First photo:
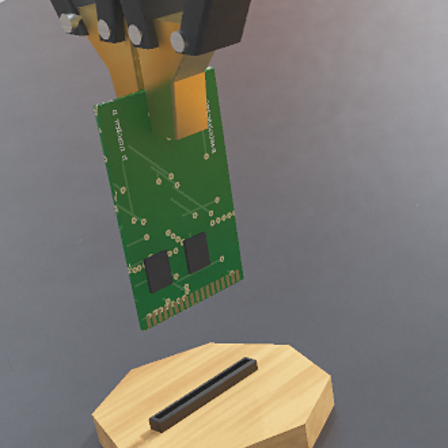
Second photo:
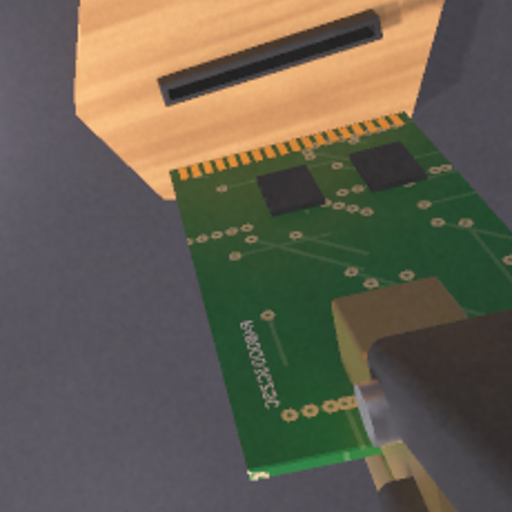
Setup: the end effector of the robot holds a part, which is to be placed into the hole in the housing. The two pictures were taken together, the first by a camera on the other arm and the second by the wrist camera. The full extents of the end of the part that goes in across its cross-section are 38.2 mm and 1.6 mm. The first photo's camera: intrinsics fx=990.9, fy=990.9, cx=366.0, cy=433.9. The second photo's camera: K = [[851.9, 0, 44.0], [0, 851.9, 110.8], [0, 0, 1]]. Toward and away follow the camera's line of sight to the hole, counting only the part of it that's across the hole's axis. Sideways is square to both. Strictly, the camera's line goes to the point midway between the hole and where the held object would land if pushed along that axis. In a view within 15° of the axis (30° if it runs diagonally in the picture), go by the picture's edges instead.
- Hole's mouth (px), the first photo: (204, 387)
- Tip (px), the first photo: (194, 303)
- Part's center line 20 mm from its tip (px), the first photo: (182, 238)
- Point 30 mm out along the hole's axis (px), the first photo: (184, 294)
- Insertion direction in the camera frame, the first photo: [0.10, 0.84, 0.53]
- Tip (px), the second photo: (285, 145)
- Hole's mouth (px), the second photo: (269, 63)
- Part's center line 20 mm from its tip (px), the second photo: (321, 211)
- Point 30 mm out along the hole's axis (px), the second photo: (315, 147)
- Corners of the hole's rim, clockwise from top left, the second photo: (167, 90), (373, 24), (376, 35), (170, 101)
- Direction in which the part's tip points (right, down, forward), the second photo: [0.00, -0.43, 0.90]
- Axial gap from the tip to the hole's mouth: 25.2 mm
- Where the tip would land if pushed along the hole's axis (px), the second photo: (251, 75)
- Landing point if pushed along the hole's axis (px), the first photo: (210, 380)
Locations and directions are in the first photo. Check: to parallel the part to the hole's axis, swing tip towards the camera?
Yes
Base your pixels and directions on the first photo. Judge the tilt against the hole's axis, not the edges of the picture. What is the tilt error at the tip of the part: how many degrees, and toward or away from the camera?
3° away from the camera
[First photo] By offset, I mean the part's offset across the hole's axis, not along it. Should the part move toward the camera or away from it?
toward
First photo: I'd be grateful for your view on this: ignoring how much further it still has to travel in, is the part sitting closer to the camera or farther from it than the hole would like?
farther
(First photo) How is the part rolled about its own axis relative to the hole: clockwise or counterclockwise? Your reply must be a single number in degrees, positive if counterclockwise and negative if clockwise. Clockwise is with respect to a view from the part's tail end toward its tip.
-4
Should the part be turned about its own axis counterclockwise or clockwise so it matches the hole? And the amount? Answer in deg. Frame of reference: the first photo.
4° counterclockwise
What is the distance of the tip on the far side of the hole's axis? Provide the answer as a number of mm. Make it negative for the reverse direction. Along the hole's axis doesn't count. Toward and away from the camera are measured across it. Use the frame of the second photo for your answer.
0.6
